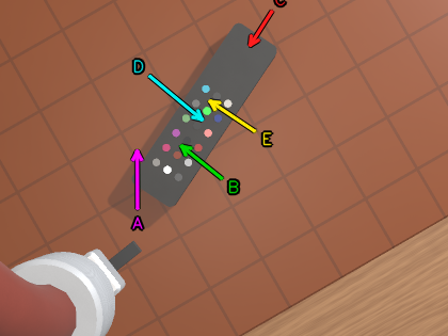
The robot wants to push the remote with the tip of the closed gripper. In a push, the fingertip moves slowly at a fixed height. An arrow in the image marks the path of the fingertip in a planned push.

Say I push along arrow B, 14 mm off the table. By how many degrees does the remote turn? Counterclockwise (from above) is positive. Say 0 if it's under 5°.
-18
